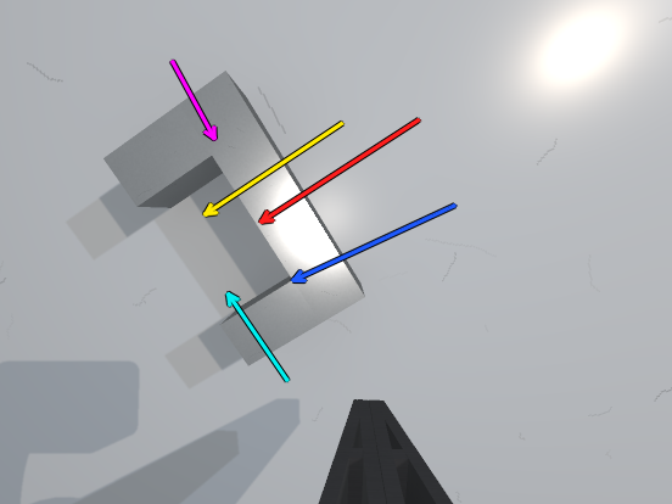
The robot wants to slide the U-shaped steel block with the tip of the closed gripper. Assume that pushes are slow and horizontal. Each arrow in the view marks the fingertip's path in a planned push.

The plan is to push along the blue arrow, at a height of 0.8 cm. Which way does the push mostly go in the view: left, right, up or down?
left

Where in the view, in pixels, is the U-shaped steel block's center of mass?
(258, 220)

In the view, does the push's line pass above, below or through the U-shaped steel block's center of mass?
Below it

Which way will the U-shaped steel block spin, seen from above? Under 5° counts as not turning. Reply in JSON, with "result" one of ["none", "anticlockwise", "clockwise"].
{"result": "clockwise"}
